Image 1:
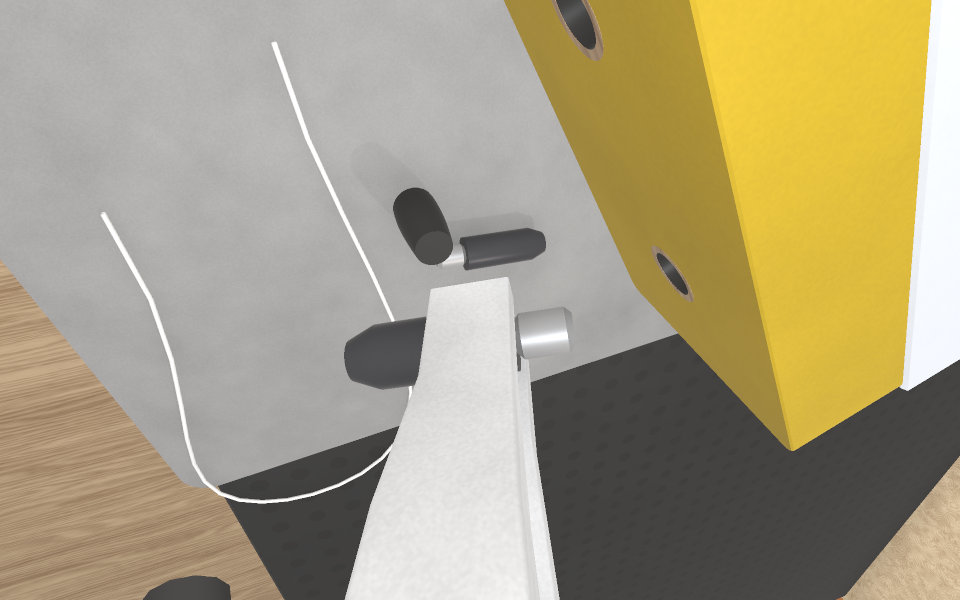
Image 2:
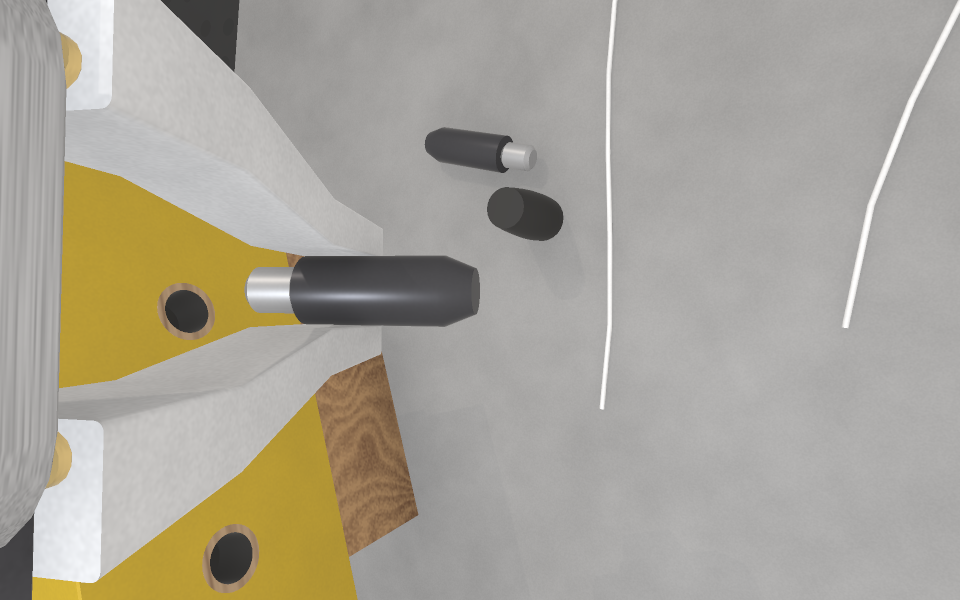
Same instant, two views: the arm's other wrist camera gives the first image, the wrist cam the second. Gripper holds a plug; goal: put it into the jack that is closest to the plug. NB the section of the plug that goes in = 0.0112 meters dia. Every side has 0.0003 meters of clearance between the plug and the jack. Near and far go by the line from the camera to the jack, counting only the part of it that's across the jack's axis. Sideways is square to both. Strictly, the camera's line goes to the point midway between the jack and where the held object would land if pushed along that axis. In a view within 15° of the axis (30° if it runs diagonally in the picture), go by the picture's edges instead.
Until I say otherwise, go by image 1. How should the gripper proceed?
Swing the plug's tail end 25° toward the bottom of the picture, pivoting on its leading end. Move the plug 1.7 mm toward the bottom of the picture and 0.6 mm to the far side. Then slide it straight in.
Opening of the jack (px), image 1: (671, 273)
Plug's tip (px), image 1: (574, 328)
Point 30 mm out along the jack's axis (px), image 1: (563, 344)
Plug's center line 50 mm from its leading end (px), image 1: (372, 357)
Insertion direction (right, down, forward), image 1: [0.83, -0.55, -0.08]
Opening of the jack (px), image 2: (187, 311)
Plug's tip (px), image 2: (254, 289)
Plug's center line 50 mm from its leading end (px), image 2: (454, 291)
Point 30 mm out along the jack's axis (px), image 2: (260, 278)
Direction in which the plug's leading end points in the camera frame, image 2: [-0.98, -0.01, 0.17]
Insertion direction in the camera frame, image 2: [-0.84, 0.27, 0.47]
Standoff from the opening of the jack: 25.9 mm
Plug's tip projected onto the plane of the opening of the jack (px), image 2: (191, 316)
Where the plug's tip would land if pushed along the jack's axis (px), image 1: (668, 267)
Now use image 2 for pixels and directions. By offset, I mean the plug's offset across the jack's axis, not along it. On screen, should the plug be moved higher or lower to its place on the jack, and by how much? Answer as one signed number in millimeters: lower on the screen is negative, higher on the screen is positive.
+1.8 mm
